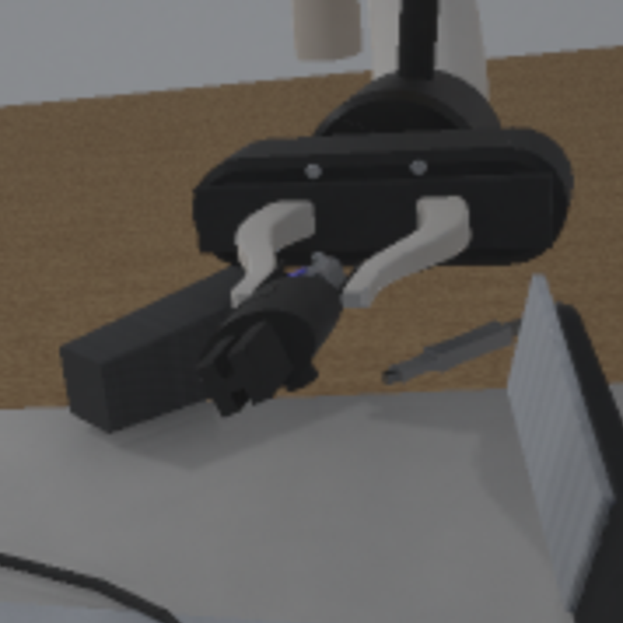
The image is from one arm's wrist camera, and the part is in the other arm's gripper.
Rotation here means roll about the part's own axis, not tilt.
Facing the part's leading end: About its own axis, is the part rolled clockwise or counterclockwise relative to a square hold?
Counterclockwise
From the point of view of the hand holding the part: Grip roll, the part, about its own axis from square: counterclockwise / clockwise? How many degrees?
Clockwise, 24°
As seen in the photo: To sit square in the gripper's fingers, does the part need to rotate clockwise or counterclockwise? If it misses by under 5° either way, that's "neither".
Clockwise
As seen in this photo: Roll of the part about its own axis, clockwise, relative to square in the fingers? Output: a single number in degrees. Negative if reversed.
-24
